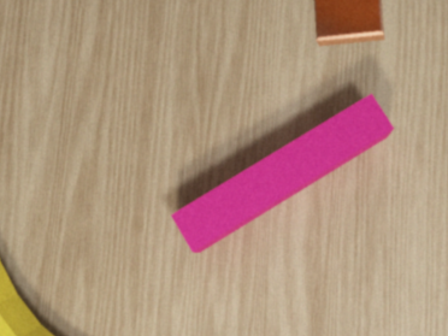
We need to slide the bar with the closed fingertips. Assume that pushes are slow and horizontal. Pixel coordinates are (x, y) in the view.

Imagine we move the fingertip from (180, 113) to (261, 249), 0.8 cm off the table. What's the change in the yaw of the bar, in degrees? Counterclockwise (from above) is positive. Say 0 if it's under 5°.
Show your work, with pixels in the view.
In the view, it goes mostly down.
The center of mass is at (284, 174).
The push's line passes left of the center of mass.
Pushing down, left of the center of mass, turns it counterclockwise.
Answer: 38
